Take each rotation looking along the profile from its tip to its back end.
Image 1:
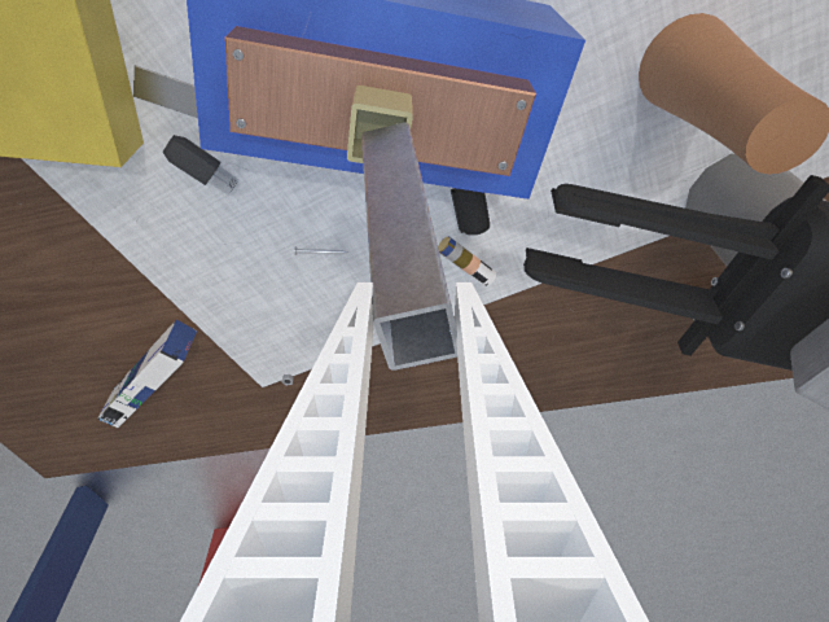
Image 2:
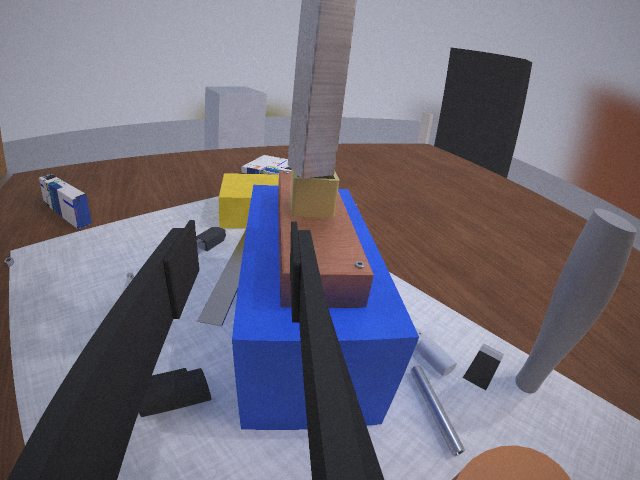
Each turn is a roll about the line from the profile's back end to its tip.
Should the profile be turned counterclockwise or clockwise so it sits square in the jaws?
Counterclockwise
